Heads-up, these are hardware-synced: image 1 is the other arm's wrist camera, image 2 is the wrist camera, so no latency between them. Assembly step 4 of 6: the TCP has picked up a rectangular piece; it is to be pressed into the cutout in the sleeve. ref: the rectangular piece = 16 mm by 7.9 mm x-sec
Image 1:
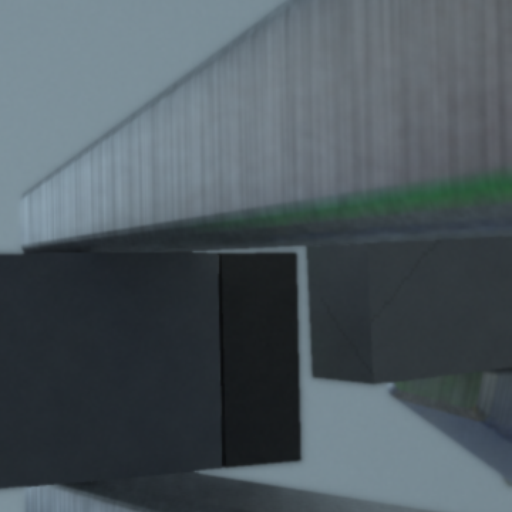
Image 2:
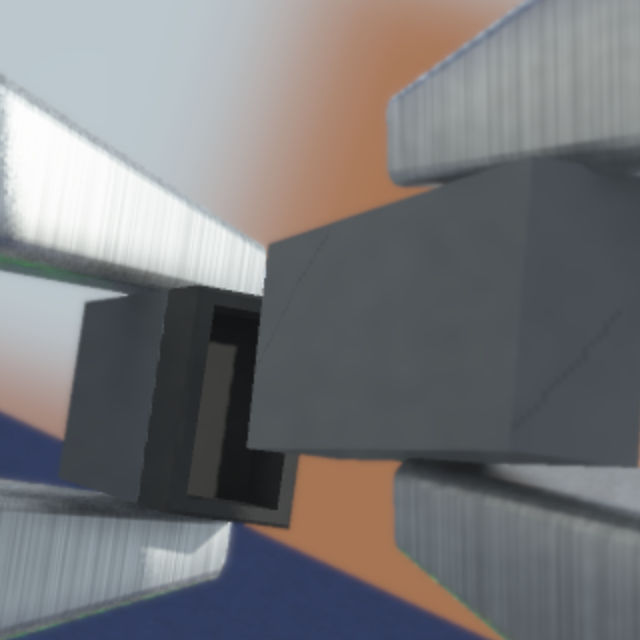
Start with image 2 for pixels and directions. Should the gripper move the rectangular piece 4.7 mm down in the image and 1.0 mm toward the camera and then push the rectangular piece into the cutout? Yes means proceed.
No. Swing the rectangular piece's back end 3° down in the image, pivoting on its tip. Then make that move, and push it straight in.

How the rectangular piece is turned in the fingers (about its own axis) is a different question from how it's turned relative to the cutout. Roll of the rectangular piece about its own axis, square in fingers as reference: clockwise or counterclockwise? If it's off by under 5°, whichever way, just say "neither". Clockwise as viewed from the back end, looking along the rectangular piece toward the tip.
Clockwise
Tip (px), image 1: (337, 302)
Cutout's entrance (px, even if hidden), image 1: (259, 353)
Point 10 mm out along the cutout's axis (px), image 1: (338, 350)
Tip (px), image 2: (304, 351)
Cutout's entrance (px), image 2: (245, 407)
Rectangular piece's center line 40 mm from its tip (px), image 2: (583, 311)
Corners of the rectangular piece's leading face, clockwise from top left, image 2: (268, 243), (360, 258), (340, 460), (246, 448)
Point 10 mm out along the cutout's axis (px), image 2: (288, 411)
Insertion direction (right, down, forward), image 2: [-0.28, 0.06, 0.96]
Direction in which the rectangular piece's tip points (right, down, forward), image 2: [-0.29, 0.11, 0.95]
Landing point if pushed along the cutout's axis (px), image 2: (258, 352)
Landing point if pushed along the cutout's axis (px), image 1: (255, 304)

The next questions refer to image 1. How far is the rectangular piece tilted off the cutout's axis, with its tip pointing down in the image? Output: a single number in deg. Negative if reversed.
3

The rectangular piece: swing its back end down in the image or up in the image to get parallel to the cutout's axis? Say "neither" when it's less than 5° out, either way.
neither
